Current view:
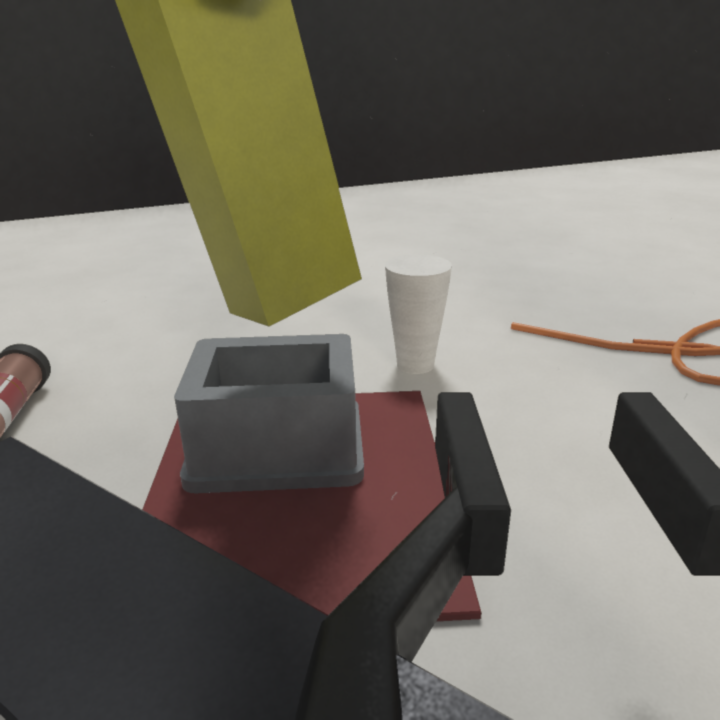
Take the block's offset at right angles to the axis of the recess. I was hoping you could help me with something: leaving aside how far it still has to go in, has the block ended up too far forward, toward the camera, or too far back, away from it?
forward

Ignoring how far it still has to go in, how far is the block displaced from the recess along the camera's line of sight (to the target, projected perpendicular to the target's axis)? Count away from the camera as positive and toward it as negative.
-5.0 mm

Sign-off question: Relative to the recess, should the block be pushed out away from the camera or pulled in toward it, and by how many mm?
Out away from the camera, 5.0 mm

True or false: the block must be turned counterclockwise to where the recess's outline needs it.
False

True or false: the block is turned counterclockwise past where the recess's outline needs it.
True

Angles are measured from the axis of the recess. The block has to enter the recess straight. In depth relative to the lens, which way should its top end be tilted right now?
Toward the lens

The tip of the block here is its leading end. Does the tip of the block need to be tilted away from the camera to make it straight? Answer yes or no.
yes

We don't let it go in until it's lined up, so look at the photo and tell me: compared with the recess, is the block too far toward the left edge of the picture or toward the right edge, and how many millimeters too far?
Toward the right edge, 8.7 mm

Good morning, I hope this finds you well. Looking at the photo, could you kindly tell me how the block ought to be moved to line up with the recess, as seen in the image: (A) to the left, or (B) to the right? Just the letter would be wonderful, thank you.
A

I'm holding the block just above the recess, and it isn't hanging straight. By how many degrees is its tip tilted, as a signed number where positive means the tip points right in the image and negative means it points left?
13°

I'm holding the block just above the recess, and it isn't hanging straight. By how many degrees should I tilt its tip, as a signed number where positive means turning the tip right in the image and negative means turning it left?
-13°

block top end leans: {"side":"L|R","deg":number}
{"side":"L","deg":13}
